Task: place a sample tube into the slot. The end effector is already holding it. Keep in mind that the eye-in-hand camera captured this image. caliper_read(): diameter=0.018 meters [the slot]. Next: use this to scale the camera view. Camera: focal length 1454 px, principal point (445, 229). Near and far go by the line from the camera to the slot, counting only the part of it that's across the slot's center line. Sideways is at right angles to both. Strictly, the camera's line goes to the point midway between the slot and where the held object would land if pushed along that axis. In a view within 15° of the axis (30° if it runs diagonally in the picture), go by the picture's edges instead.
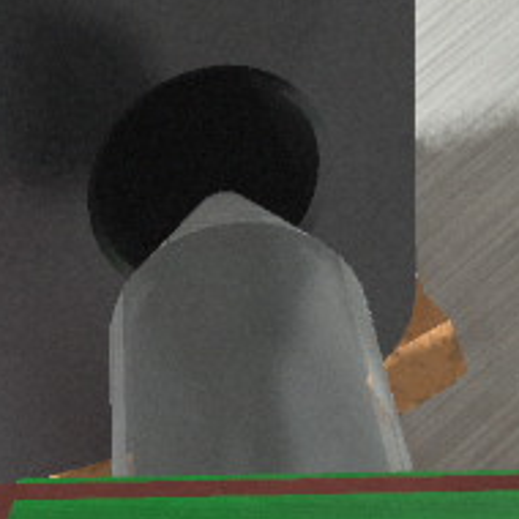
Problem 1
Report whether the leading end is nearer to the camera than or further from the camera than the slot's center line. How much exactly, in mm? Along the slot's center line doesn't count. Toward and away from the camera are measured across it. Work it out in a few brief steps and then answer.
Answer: Leading end at (225, 216), slot at (214, 185)
Gap along the axis ≈ 6.0 mm
Pushed straight in, it lands at (197, 183)
Its miss has a component of 12.7 px nearer to the camera
Scale that way ≈ 11.31 px/mm
Offset = 12.7 / 11.31 = 1.1 mm
Final answer: 1.1 mm nearer
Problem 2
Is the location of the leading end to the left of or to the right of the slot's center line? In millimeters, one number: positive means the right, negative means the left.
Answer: -0.9
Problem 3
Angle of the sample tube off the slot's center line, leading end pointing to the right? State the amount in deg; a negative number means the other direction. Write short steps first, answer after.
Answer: Leading end at (225, 216)
20 mm back along its center line: (248, 381)
If it were straight, that would be at (337, 355)
The difference has a component of 84.8 px to the left
At about 16.47 px/mm, that's 84.8 / 16.47 = 5.1 mm
Its rear end leans asin(5.1 / 20) = 15° that way, so its leading end points to the right
Final answer: 15
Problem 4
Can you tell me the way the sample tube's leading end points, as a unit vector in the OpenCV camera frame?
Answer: [-0.20, -0.51, 0.84]
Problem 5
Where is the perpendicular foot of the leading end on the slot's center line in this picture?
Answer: (242, 219)
